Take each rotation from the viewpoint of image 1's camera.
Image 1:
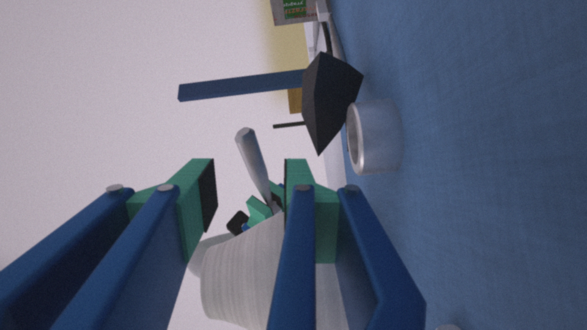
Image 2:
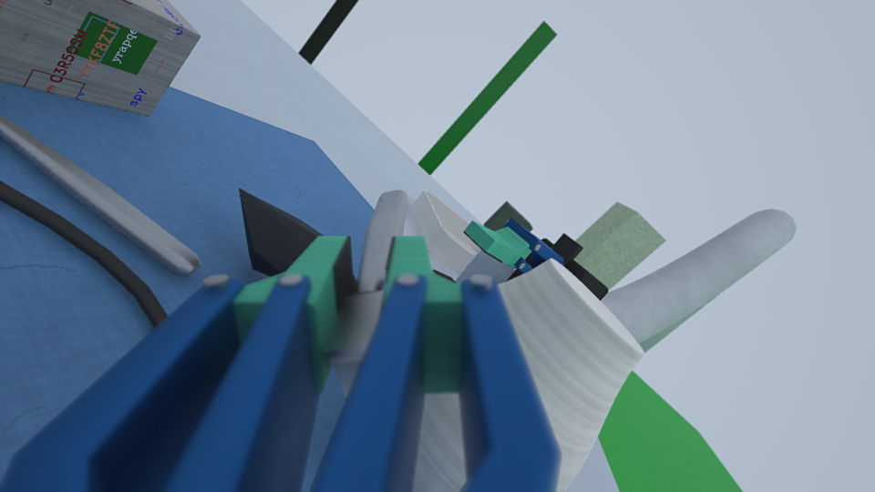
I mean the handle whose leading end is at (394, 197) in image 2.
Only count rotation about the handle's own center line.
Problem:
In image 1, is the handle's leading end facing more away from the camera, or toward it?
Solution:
Toward
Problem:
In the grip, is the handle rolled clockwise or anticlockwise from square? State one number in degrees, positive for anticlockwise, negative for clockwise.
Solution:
-12
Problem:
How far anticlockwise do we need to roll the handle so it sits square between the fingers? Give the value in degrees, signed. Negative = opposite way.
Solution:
12
